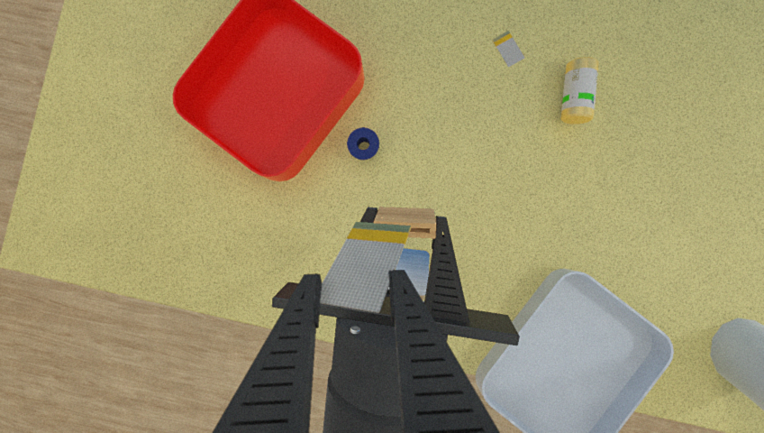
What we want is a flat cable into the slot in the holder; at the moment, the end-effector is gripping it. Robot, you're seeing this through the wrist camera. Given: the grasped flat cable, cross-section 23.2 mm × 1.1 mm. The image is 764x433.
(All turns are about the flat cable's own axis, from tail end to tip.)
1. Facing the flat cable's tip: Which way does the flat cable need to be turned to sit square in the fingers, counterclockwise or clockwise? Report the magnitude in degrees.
10° counterclockwise

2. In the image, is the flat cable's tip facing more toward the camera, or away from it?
away
